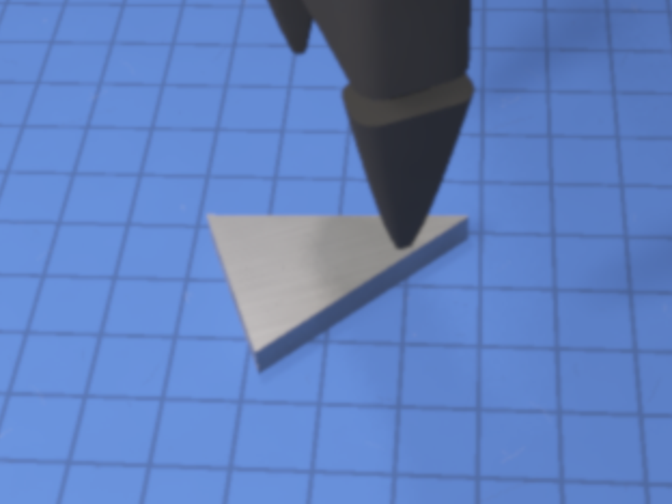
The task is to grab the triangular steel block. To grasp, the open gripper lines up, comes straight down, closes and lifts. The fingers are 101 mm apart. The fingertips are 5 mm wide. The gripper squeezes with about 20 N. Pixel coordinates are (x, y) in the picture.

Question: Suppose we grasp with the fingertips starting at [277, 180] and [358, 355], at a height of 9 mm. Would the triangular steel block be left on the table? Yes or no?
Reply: No
